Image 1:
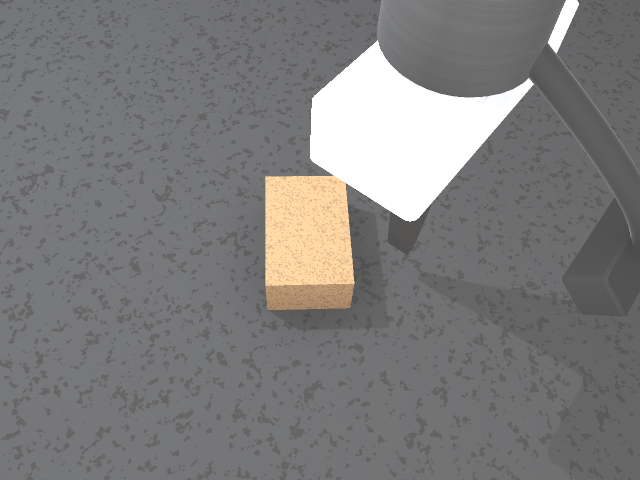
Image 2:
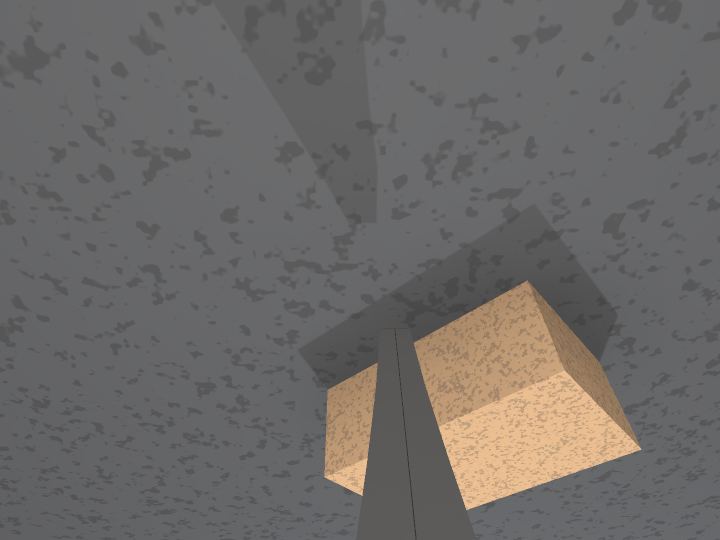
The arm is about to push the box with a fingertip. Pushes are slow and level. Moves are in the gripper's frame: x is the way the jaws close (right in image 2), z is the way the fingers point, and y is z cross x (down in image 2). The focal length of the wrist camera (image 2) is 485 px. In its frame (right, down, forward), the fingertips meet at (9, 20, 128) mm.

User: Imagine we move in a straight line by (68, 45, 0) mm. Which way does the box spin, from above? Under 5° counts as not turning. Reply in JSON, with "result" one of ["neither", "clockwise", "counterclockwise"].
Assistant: {"result": "clockwise"}

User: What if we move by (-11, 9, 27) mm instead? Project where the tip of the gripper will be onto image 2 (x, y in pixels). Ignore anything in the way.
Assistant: (349, 298)

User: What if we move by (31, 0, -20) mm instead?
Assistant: (530, 407)

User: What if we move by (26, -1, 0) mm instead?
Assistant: (491, 340)

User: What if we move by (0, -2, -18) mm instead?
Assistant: (399, 400)

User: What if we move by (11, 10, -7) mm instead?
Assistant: (433, 387)

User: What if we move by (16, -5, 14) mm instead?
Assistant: (447, 294)

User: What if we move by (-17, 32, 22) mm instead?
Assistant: (334, 356)
